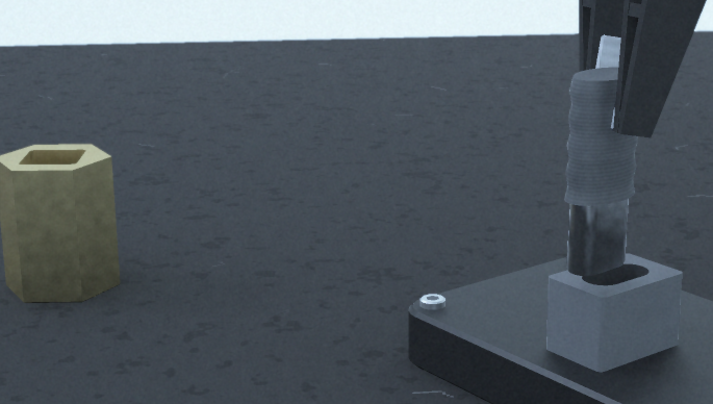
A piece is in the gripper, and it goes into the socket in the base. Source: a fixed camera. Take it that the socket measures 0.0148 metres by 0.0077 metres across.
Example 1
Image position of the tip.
[595, 266]
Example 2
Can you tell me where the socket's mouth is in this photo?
[615, 274]
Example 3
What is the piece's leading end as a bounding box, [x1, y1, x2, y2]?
[568, 257, 622, 276]
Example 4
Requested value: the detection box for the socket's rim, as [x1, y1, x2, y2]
[582, 263, 648, 285]
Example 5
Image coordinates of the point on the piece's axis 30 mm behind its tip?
[604, 106]
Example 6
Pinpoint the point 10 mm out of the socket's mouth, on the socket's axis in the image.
[618, 223]
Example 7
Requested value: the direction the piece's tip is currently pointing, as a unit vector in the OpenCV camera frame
[-0.02, 0.95, 0.31]
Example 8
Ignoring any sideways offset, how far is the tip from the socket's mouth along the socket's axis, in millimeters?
4.2 mm
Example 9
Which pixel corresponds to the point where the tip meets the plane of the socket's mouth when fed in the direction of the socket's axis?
[595, 288]
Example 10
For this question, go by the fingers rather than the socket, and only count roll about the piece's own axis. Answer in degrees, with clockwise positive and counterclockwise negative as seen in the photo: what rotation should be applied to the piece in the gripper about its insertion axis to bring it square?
+29°
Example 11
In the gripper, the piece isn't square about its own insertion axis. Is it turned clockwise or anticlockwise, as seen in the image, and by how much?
anticlockwise, 29°
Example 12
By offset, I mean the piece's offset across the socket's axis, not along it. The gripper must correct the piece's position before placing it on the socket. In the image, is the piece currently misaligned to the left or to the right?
To the left
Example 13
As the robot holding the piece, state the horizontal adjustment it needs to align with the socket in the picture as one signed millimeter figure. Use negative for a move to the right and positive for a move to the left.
-3.7 mm
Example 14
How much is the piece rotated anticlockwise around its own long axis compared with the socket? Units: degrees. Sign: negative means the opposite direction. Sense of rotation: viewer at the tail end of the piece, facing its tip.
4
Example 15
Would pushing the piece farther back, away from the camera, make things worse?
No
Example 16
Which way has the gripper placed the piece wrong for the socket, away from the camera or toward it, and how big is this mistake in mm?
Toward the camera, 8.0 mm.
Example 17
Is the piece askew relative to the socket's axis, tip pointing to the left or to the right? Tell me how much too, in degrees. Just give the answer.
left, 1°
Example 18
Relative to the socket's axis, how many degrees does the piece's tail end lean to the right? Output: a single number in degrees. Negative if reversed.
1
